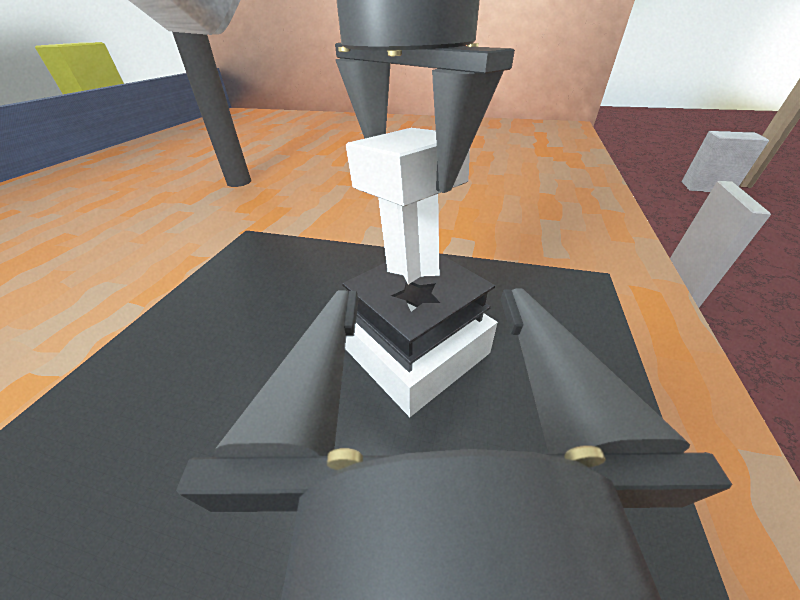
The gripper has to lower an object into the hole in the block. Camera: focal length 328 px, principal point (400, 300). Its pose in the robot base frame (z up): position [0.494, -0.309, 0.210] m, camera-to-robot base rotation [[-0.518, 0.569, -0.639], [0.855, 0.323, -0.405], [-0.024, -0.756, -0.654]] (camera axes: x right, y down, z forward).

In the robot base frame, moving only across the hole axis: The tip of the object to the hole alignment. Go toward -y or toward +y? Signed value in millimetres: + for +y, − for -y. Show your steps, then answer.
Move to the right ≈ 1.4 mm, along [-0.48, 0.88, 0.00]
Move away from the viewer ≈ 0.2 mm, along [-0.88, -0.48, 0.00]
y: 1.4 × 0.88 + 0.2 × -0.48 = 1.1 mm
=> 1.1
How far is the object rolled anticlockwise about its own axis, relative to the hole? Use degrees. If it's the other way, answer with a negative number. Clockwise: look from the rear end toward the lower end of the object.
-1
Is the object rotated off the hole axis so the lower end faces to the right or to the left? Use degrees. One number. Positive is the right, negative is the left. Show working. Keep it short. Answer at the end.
Lower end at (414, 269)
50 mm back along its center line: (409, 188)
If it were straight, that would be at (415, 190)
The difference has a component of 6.0 px to the left
At about 1.9 px/mm, that's 6.0 / 1.9 = 3.2 mm
Its rear end leans asin(3.2 / 50) = 4° that way, so its lower end points to the right
=> 4
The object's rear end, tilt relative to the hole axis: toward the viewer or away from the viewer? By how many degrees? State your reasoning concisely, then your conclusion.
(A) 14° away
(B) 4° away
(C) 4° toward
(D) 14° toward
Lower end at (414, 269)
50 mm back along its center line: (409, 188)
If it were straight, that would be at (415, 190)
The difference has a component of 2.7 px away from the viewer
At about 0.76 px/mm, that's 2.7 / 0.76 = 3.6 mm
Its rear end leans asin(3.6 / 50) = 4° that way, so its lower end points toward the viewer
=> B
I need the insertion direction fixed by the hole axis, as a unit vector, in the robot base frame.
[0.00, 0.00, -1.00]
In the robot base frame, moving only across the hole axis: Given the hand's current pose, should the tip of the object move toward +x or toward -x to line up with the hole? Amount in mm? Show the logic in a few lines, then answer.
Move to the right ≈ 1.4 mm, along [-0.48, 0.88, 0.00]
Move away from the viewer ≈ 0.2 mm, along [-0.88, -0.48, 0.00]
x: 1.4 × -0.48 + 0.2 × -0.88 = -0.8 mm
=> 0.8 mm -x
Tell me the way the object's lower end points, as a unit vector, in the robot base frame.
[0.03, 0.09, -1.00]
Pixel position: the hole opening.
(416, 294)
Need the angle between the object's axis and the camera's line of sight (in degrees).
59
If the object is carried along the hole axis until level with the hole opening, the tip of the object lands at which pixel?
(414, 294)
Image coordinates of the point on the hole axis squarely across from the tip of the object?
(417, 268)
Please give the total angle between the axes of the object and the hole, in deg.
5
